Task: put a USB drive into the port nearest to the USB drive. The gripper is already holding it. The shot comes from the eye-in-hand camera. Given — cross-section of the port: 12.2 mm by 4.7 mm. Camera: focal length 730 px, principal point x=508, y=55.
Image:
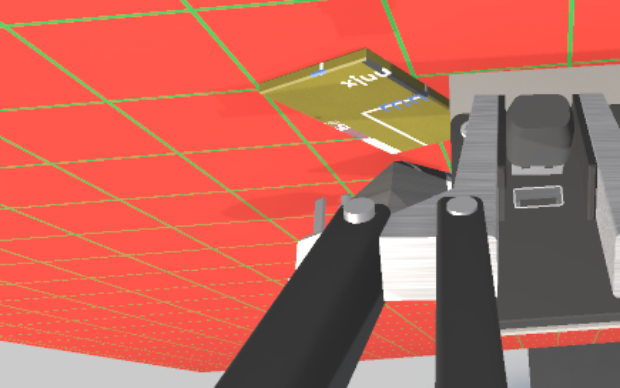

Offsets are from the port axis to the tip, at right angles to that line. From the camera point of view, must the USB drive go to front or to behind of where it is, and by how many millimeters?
To front, 1.1 mm

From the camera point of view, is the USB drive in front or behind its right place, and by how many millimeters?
Behind, 1.1 mm

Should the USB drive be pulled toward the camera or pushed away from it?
pulled

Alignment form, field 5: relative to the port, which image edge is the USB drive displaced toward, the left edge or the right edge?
Left edge

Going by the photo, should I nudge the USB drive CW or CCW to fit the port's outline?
Nudge it 3° CCW.
